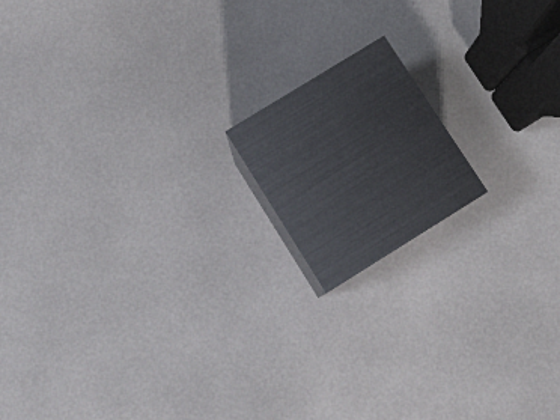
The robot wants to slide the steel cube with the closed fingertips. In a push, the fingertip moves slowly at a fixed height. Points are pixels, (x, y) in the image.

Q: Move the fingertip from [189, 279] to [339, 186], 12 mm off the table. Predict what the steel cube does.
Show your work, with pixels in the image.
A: In the image, it goes mostly right.
The center of mass is at [348, 176]. Projected to the push's height, it's at [346, 180].
The push's line passes through the center of mass.
Pushing right, through the center of mass, slides it with almost no turn.
Answer: It slides along with almost no turn.
